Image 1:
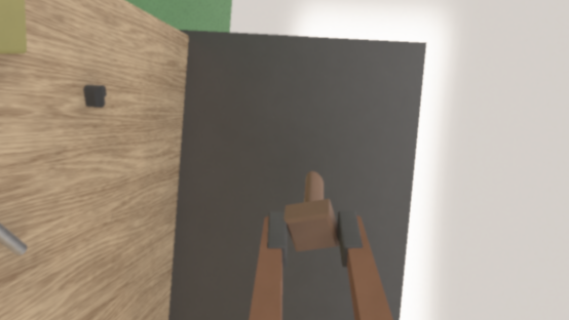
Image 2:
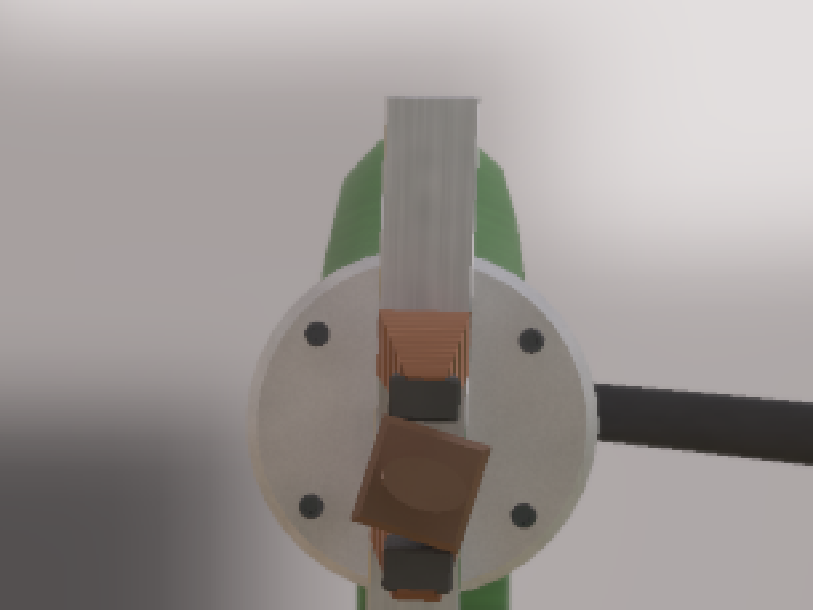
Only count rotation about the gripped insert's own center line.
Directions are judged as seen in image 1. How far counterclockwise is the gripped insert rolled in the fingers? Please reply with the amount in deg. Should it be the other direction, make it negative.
15
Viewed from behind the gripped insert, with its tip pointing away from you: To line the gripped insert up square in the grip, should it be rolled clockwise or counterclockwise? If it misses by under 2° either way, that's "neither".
Clockwise
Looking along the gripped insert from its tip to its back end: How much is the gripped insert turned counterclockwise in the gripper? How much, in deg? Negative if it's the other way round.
-15
